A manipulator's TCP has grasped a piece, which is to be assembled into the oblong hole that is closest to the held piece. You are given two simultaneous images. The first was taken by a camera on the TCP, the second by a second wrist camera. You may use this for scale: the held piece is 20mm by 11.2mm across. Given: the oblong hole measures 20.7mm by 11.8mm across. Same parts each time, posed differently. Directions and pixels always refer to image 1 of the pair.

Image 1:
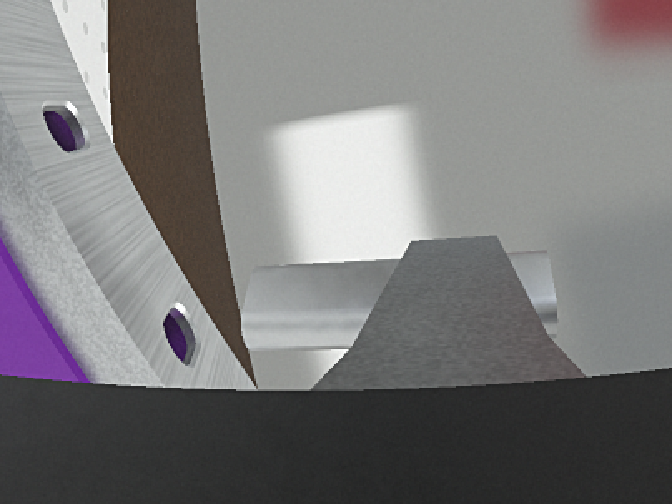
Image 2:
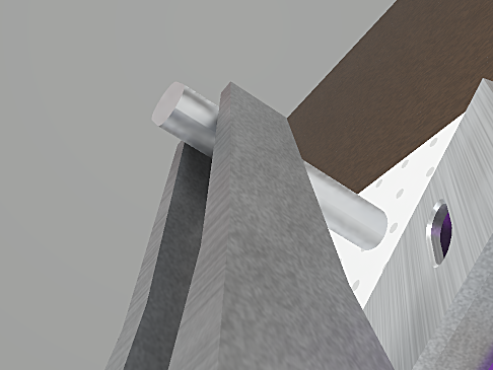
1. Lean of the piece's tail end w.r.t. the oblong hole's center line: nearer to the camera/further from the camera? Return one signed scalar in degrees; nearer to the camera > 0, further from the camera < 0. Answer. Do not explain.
11.5

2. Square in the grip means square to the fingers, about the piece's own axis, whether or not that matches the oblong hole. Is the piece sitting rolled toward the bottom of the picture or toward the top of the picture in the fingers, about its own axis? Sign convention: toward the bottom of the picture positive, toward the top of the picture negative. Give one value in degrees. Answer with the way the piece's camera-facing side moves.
29.4

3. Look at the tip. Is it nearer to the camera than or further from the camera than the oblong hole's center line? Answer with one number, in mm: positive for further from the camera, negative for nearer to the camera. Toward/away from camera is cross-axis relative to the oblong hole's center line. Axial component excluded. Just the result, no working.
-10

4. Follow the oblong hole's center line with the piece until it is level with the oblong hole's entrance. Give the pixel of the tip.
(174, 350)

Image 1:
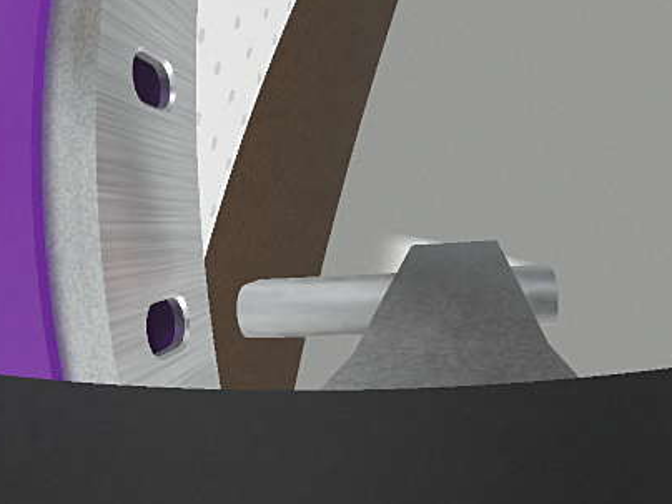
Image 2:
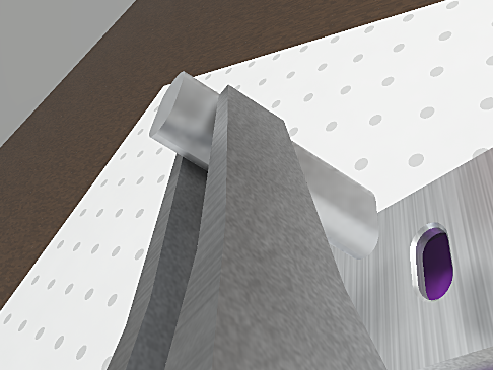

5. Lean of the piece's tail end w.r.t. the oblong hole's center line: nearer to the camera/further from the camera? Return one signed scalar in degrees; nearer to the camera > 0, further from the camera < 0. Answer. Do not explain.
3.8

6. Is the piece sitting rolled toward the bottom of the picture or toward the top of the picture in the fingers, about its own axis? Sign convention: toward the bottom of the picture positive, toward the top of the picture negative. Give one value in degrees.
-15.3

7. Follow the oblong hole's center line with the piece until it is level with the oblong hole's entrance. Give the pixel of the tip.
(168, 312)

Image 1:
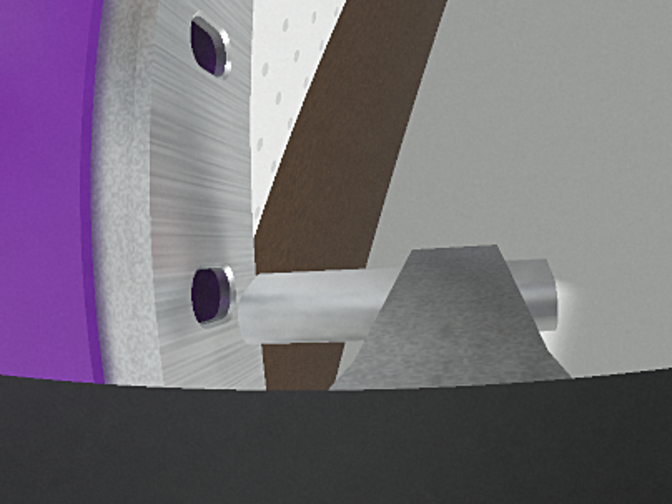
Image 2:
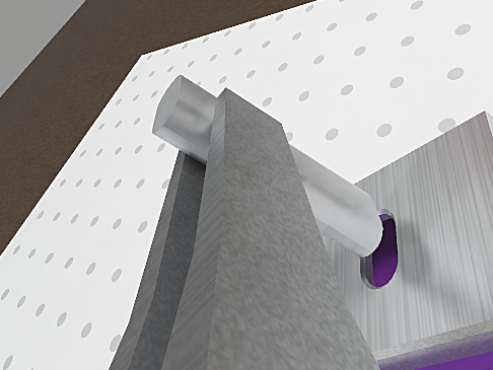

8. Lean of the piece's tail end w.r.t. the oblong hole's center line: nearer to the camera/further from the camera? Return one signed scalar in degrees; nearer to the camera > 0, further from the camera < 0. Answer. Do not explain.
0.0

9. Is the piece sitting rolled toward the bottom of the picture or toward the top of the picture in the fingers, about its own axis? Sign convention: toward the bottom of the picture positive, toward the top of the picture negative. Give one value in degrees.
1.3

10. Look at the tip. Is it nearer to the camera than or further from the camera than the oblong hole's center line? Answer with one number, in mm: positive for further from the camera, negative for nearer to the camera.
2

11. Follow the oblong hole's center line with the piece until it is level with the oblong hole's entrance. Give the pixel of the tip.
(219, 308)

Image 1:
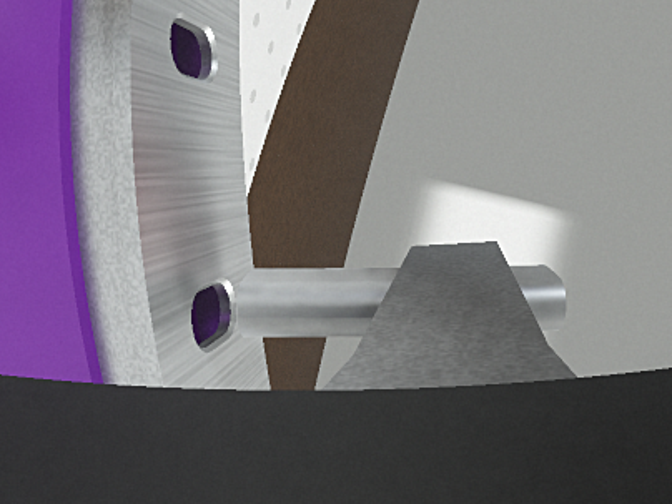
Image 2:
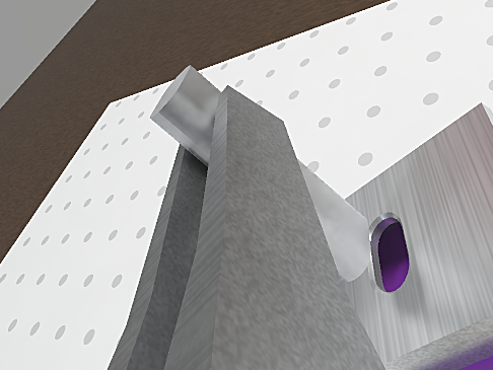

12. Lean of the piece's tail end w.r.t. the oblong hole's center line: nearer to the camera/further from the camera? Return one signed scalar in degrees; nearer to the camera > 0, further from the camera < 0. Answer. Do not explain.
-9.3

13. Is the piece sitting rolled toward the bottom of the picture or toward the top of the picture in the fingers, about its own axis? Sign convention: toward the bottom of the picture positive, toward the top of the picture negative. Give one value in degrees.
-6.1

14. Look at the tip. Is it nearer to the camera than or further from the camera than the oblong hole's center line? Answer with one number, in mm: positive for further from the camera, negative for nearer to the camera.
-2

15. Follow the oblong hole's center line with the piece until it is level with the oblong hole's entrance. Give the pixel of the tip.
(210, 302)
